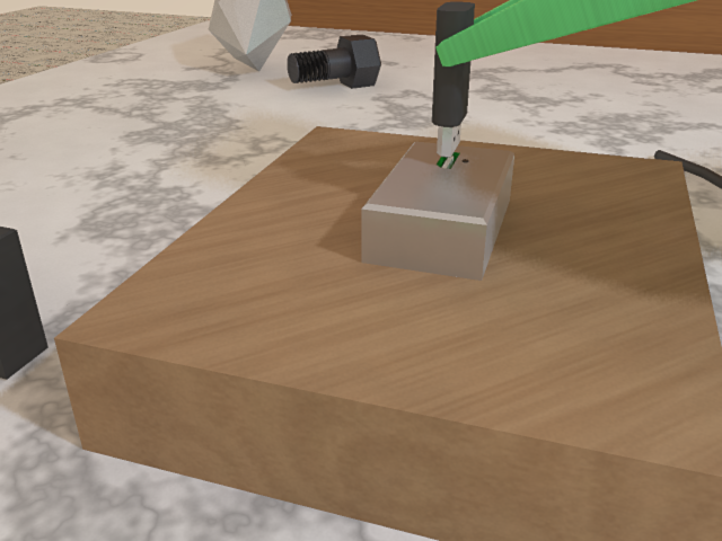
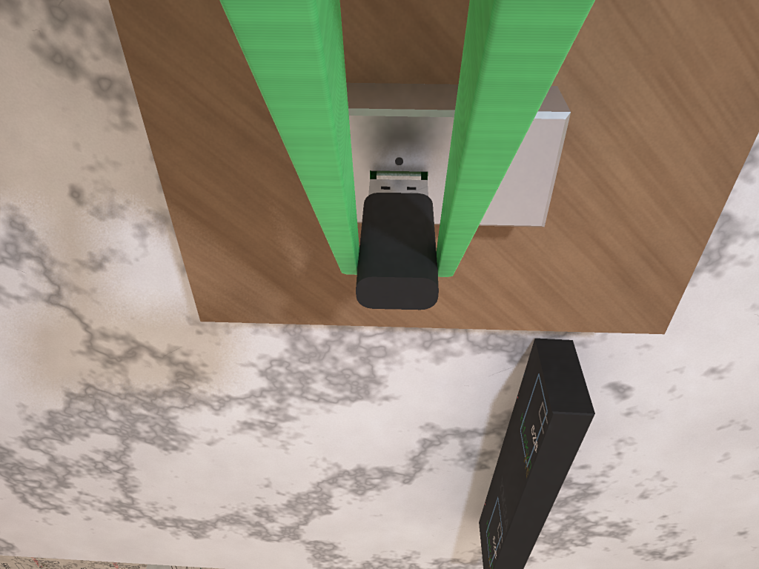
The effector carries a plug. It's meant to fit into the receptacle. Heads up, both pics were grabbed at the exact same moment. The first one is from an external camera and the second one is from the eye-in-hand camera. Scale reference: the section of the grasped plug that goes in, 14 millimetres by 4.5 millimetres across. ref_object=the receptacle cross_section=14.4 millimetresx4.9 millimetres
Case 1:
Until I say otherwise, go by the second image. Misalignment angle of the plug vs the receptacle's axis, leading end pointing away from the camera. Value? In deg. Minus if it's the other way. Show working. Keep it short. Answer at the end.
Leading end at (398, 187)
30 mm back along its center line: (397, 262)
If it were straight, that would be at (396, 262)
The difference has a component of 0.0 px towards the camera
At about 3.8 px/mm, that's 0.0 / 3.8 = 0.0 mm
Its rear end leans asin(0.0 / 30) = 0° that way
Answer: 0
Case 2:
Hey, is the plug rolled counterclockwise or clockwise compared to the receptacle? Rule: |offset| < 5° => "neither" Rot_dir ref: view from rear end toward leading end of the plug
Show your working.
Across its leading end, its midline runs from (370, 186) to (426, 187)
Matched to the receptacle, that would run from (370, 186) to (426, 187)
So it's rolled about 0°
Answer: neither
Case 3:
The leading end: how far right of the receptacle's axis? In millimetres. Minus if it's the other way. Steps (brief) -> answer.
Leading end at (398, 187), receptacle at (398, 179)
Gap along the axis ≈ 3.3 mm
Pushed straight in, it lands at (398, 180)
Its miss has a component of 0.1 px left
Scale that way ≈ 3.99 px/mm
Offset = 0.1 / 3.99 = 0.0 mm
Answer: 0.0
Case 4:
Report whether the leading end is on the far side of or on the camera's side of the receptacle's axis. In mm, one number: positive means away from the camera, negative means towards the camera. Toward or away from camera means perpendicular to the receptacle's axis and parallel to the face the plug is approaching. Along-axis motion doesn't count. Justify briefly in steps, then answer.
The second image: leading end at (398, 187), receptacle at (398, 179)
The first image: leading end at (447, 149), receptacle at (447, 159)
Let g be the gap along the axis, d the offset away from the second image's camera, and s the offset to the right in the second image
s ≈ 0.0 mm
In the second image it looks 1.8 mm out along the axis: 0.5 g + 0.86 d = 1.8
In the first image it looks 3.1 mm out along the axis: 0.94 g + 0.06 d - 0.33 s = 3.1
Solving: g = 3.3 mm, d = 0.2 mm
Answer: 0.2
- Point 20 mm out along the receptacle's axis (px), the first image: (451, 92)
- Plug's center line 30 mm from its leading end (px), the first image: (454, 43)
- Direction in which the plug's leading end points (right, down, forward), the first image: [0.00, 0.87, 0.49]
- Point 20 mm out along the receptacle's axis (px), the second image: (397, 225)
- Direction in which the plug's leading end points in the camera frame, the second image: [0.03, -0.65, 0.76]
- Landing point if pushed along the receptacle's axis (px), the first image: (447, 159)
